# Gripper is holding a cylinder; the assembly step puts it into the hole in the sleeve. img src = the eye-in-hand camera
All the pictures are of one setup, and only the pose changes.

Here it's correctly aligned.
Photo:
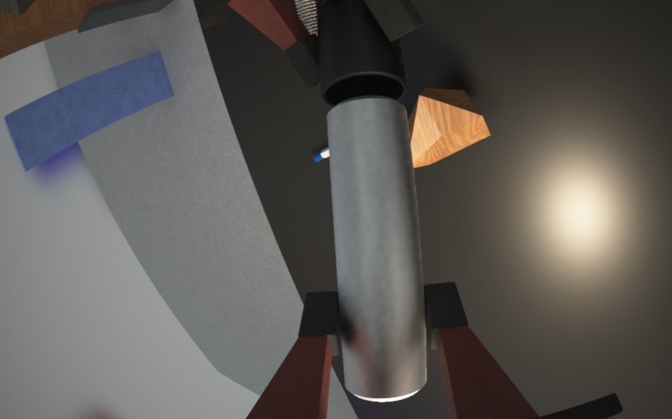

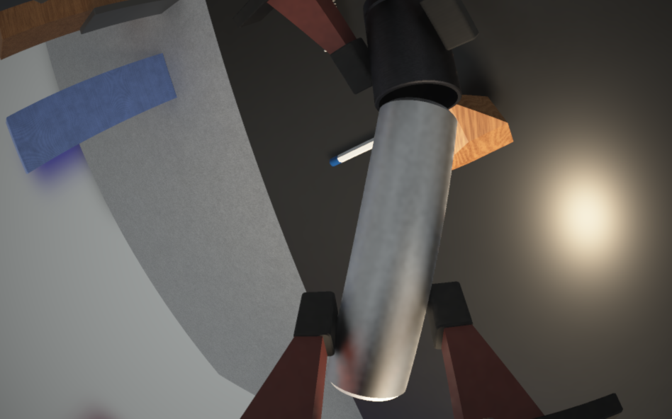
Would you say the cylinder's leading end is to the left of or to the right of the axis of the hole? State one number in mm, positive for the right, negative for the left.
0
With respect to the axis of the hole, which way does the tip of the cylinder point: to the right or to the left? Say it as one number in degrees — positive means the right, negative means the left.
15.2
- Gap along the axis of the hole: 3 mm

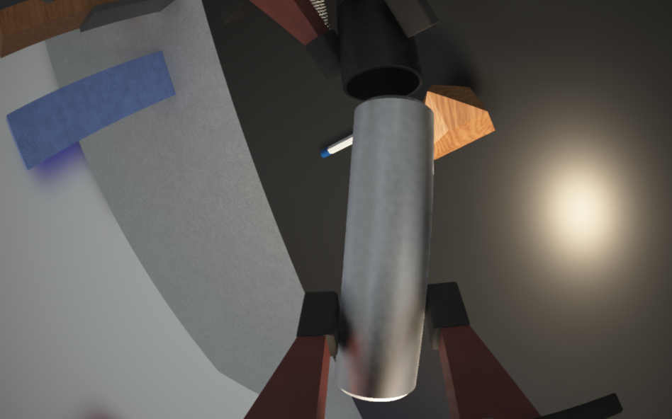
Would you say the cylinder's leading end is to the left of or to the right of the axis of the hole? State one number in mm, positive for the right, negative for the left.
3
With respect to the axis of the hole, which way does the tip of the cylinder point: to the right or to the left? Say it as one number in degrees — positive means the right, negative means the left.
8.3
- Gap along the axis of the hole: 13 mm

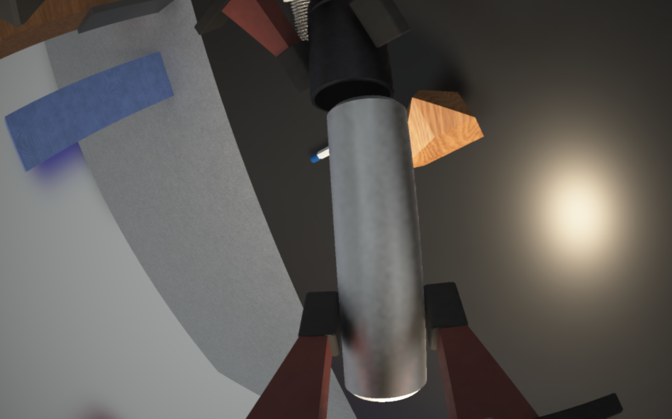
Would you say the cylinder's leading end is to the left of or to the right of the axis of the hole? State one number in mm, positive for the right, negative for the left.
4
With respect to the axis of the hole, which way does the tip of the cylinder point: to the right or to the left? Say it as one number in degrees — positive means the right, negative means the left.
0.0
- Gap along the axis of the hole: 7 mm

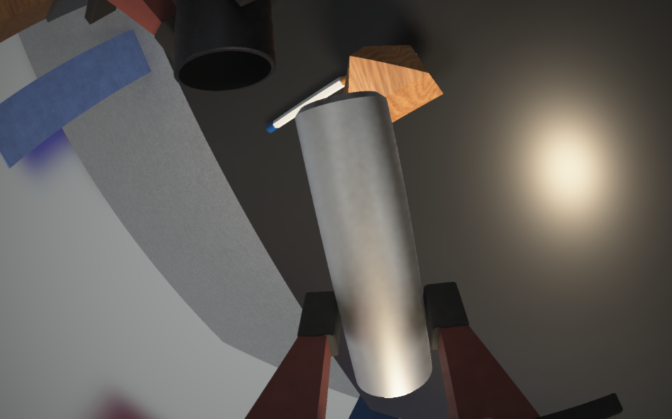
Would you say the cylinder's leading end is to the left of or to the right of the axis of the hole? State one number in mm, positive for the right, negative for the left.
33
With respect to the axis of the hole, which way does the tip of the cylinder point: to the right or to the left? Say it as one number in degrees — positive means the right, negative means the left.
-5.5
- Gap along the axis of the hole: 13 mm

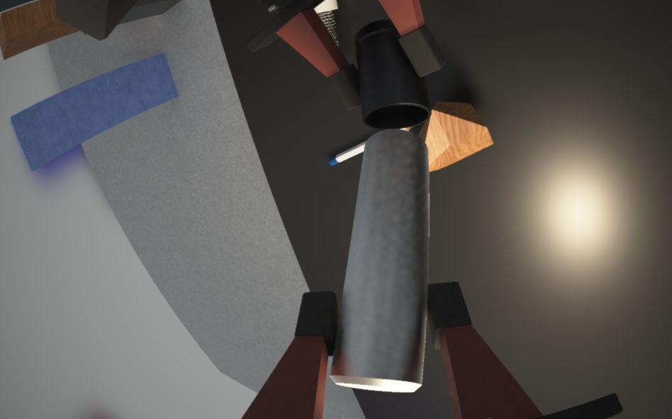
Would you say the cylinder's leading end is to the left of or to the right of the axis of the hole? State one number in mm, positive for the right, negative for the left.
-2
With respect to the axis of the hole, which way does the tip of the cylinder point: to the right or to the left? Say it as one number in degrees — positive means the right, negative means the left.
6.5
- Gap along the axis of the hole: 14 mm

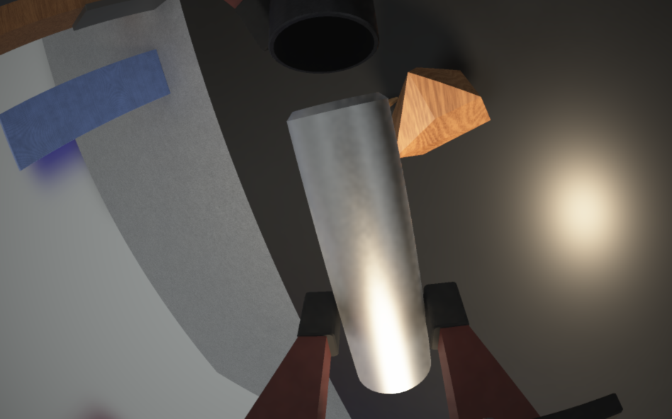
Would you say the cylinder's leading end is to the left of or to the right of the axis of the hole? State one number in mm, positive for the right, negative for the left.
2
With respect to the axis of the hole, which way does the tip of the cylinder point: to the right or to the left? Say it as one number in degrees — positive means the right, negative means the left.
-9.5
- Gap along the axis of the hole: 16 mm

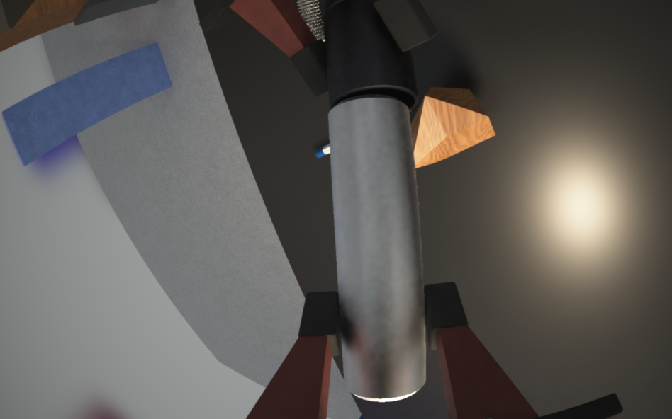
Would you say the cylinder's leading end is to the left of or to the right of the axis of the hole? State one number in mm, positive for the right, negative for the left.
-2
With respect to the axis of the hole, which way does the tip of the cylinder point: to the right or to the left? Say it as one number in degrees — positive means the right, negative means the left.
0.5
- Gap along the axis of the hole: 1 mm
